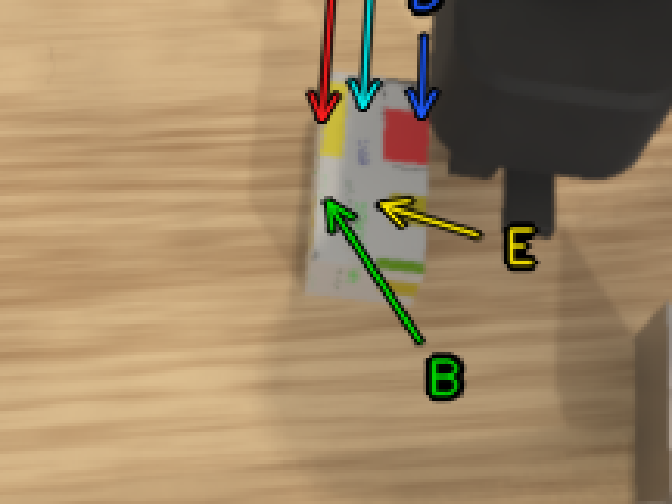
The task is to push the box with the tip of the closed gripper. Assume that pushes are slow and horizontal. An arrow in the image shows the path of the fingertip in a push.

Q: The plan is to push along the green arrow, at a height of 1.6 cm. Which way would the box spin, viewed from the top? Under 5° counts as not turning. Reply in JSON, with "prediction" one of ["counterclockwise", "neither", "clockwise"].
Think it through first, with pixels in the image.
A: The push goes from (419, 341) to (328, 202).
In the image, it goes mostly up.
The center of mass is at (368, 186). Projected to the push's height, it's at (369, 182).
The push's line passes left of the center of mass.
Pushing up, left of the center of mass, turns it clockwise.
Answer: {"prediction": "clockwise"}
